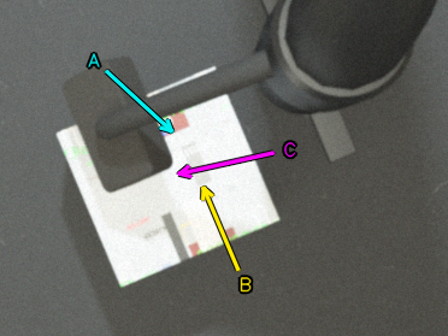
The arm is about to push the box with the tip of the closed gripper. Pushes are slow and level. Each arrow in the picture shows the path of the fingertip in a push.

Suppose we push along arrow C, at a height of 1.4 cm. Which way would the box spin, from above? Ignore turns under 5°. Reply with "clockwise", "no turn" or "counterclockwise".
no turn
